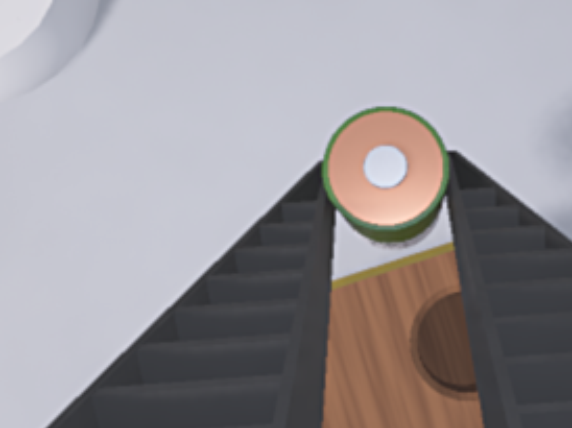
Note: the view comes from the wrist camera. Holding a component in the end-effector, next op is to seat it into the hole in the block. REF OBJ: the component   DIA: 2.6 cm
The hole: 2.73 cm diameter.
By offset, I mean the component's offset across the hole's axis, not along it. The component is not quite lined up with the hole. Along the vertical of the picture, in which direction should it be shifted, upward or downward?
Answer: Downward

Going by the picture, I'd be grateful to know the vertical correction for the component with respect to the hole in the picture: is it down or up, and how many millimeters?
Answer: Down, 36.6 mm

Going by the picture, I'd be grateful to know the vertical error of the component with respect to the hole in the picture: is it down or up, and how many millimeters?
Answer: Up, 36.6 mm

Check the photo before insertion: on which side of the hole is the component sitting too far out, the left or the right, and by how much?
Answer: The left, 19.8 mm
